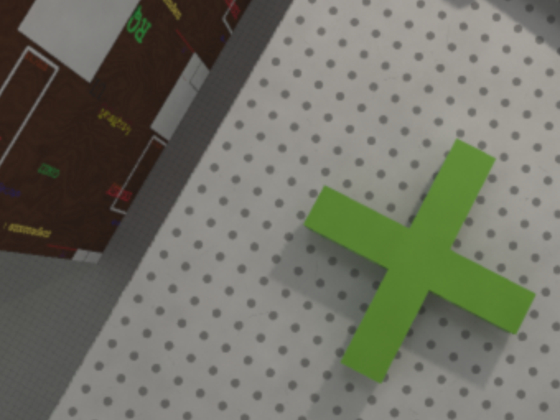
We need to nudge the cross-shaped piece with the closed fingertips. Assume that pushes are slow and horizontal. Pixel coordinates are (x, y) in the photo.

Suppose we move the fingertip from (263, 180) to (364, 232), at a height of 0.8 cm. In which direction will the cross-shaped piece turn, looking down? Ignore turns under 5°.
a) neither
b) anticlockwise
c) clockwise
a
